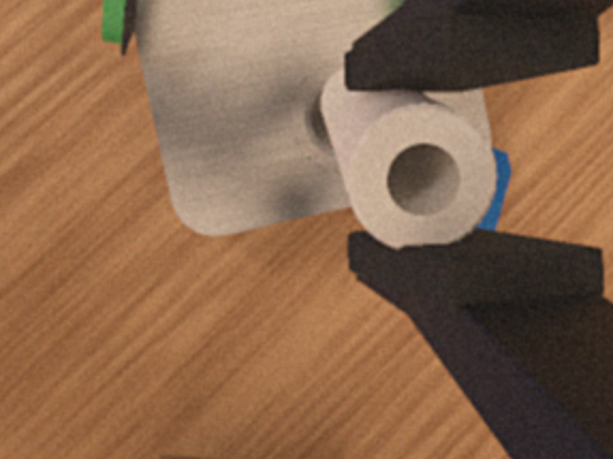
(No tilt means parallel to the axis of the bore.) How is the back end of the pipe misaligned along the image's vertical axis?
Tilted down

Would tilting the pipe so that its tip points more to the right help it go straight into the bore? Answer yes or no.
no

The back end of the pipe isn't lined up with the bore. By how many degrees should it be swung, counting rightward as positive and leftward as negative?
+6°

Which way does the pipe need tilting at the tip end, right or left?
Left

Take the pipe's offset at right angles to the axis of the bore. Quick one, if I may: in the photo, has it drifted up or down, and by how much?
Up, 2.6 mm

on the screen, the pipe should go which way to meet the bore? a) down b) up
a
